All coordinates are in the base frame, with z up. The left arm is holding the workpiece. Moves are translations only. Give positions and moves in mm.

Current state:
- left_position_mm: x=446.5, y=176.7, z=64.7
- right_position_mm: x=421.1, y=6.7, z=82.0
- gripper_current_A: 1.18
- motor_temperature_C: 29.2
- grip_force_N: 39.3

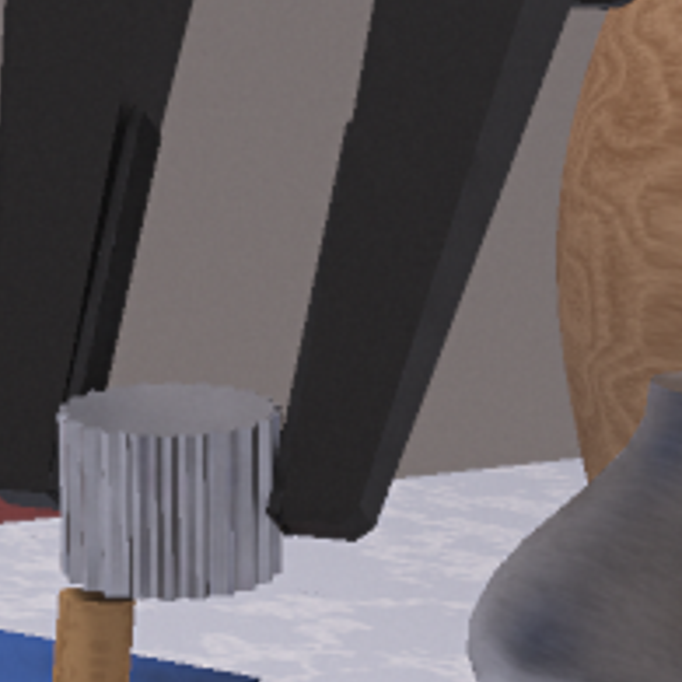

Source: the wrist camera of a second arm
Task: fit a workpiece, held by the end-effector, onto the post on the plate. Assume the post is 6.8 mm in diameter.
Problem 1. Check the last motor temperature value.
29.2 C

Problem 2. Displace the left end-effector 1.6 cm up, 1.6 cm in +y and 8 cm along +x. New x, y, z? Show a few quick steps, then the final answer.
Now at x=446.5, y=176.7, z=64.7
Move by x=80.0, y=16.0, z=16.0
x: 446.5 + 80.0 = 526.5
y: 176.7 + 16.0 = 192.7
z: 64.7 + 16.0 = 80.7
Answer: x=526.5, y=192.7, z=80.7
